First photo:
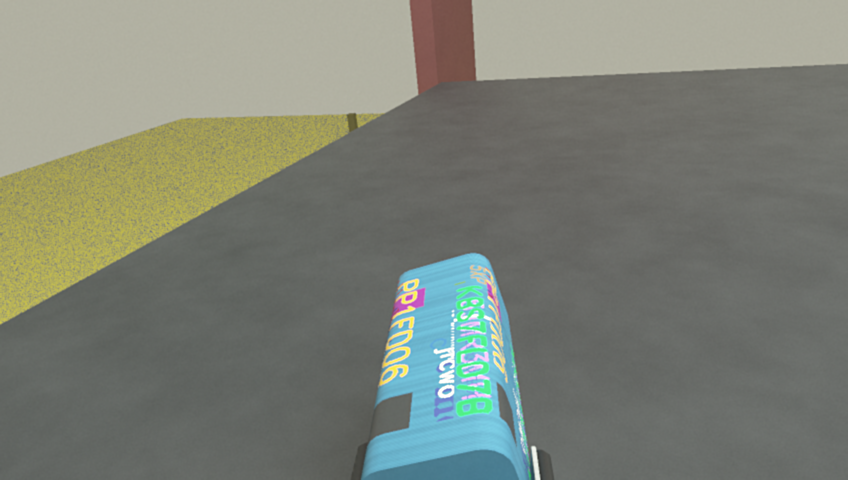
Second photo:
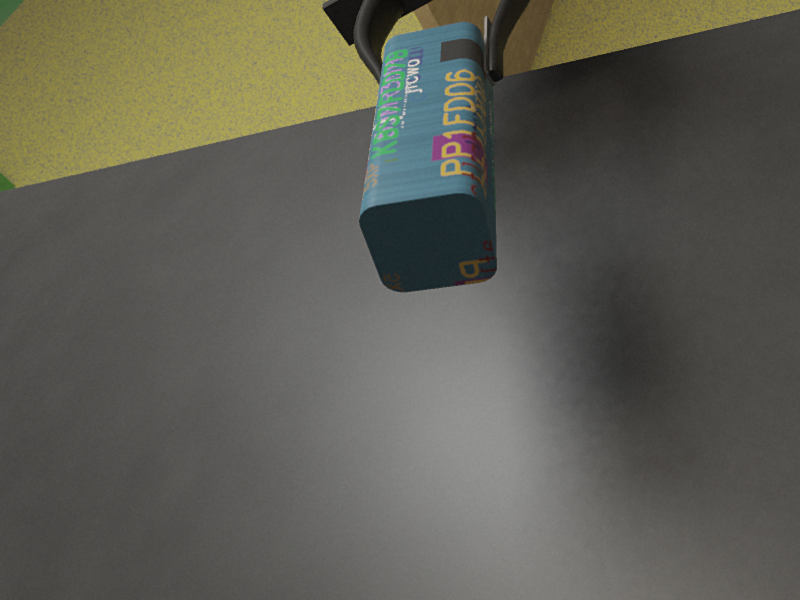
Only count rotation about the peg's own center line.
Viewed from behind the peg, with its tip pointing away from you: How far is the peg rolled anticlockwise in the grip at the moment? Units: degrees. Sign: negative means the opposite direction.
18
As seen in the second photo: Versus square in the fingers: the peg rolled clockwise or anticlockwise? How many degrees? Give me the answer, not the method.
Clockwise, 18°
